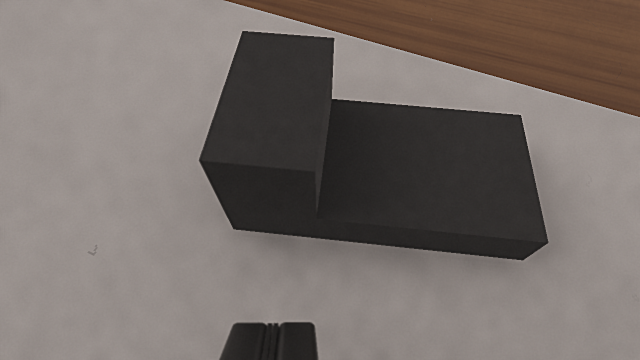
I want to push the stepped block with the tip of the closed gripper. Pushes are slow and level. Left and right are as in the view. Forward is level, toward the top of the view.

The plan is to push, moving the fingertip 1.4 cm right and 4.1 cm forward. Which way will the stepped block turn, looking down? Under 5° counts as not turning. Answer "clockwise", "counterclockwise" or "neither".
neither
